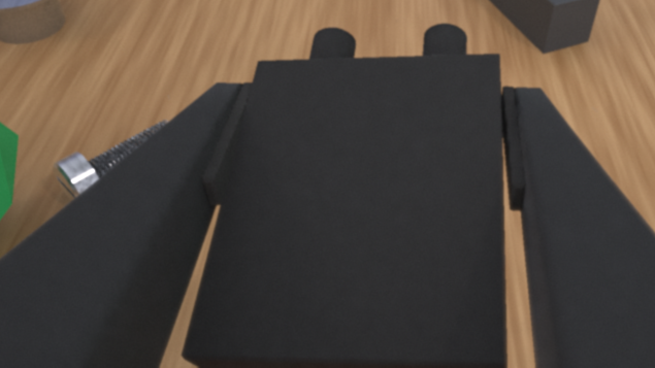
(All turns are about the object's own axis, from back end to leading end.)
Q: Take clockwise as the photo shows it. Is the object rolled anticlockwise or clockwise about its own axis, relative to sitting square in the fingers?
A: Anticlockwise
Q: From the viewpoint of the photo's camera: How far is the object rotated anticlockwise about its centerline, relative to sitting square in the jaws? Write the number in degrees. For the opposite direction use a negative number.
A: +6
